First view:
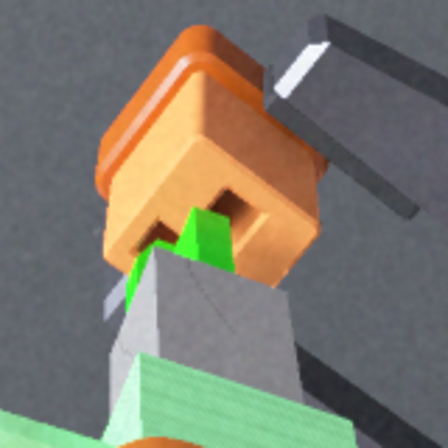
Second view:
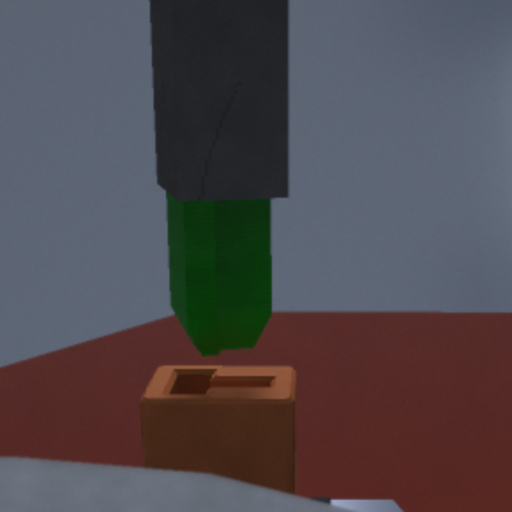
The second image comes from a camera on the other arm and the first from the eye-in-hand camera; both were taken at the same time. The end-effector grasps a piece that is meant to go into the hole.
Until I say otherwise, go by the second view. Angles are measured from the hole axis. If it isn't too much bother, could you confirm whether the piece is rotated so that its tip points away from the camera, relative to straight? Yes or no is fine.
Yes

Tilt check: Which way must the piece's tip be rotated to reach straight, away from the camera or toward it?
The tip must be rotated 3° toward the camera.

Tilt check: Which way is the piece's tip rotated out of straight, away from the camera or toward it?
The tip is rotated 3° away from the camera.

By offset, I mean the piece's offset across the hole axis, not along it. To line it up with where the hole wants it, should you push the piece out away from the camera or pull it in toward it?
Pull in

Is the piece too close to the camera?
No.
